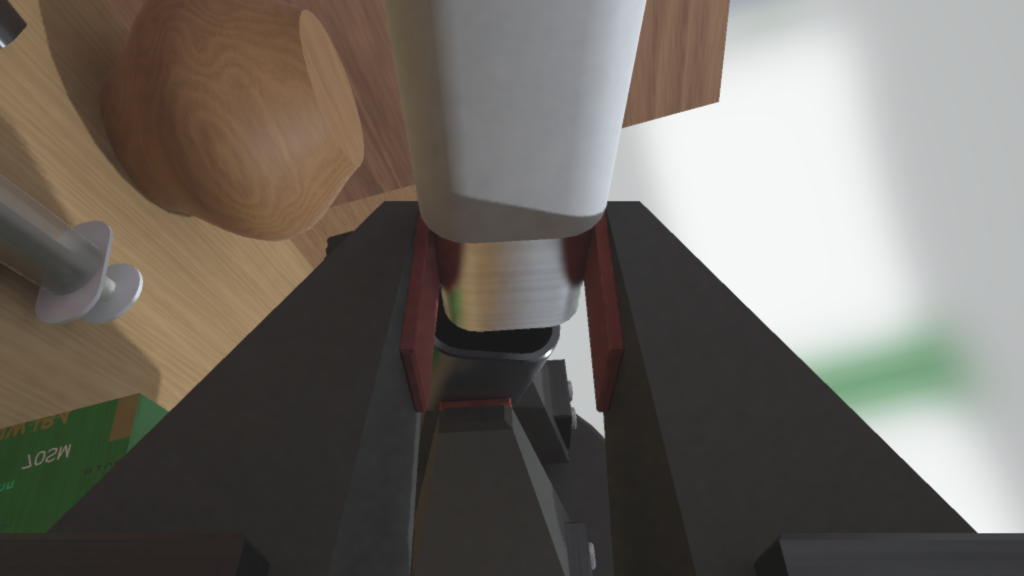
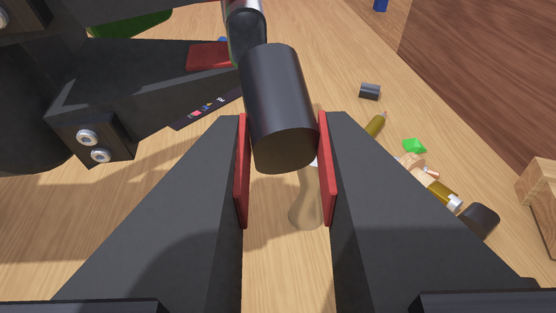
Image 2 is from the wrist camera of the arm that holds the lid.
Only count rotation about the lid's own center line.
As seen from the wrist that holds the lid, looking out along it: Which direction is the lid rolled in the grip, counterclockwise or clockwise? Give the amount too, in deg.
Clockwise, 2.2 degrees
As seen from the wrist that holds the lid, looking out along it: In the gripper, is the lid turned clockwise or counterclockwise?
Clockwise
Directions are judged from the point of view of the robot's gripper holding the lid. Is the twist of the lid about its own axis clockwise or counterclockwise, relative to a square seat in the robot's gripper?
Clockwise
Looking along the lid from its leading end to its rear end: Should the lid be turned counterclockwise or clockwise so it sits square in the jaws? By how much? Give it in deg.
Clockwise, 2.2 degrees
